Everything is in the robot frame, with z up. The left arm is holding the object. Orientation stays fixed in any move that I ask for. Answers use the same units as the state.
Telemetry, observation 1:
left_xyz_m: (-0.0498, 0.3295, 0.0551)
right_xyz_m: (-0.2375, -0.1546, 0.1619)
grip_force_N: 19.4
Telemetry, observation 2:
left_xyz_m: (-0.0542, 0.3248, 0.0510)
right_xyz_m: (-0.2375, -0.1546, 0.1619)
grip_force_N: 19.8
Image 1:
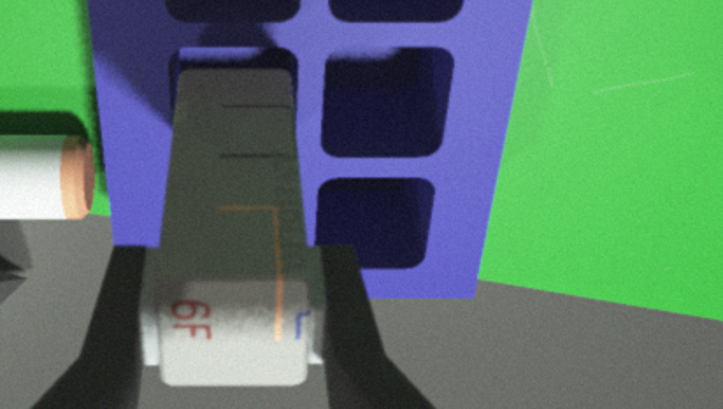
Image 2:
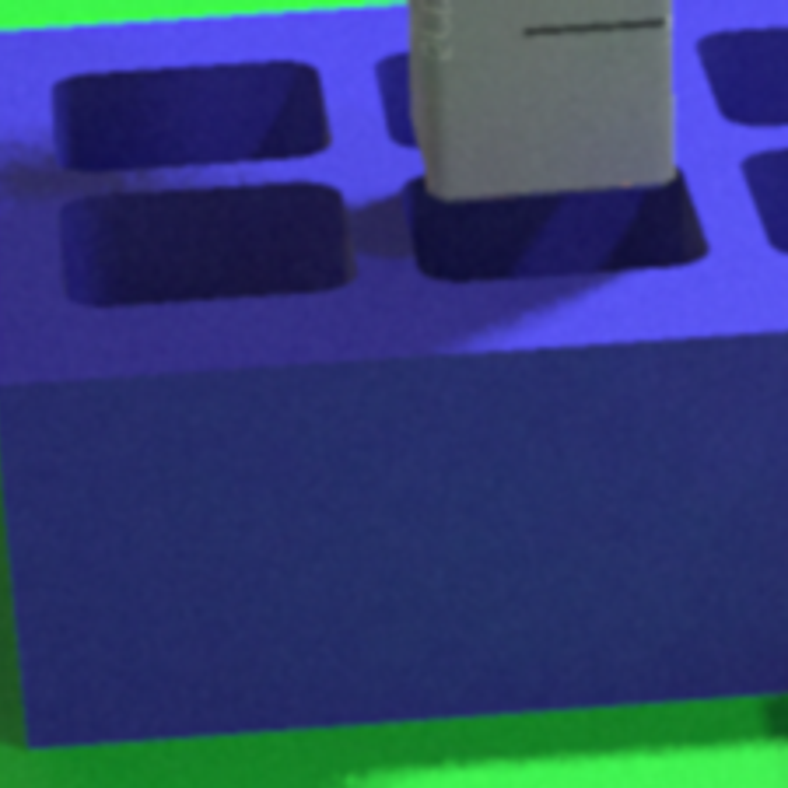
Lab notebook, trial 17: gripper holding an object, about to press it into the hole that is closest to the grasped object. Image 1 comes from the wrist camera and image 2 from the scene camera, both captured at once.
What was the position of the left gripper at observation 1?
(-0.0498, 0.3295, 0.0551)
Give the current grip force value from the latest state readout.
19.8 N
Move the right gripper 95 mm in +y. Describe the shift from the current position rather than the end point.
(0.0000, 0.0950, 0.0000)
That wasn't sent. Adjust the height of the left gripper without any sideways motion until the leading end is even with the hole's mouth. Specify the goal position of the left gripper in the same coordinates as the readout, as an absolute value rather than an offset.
(-0.0542, 0.3248, 0.0443)
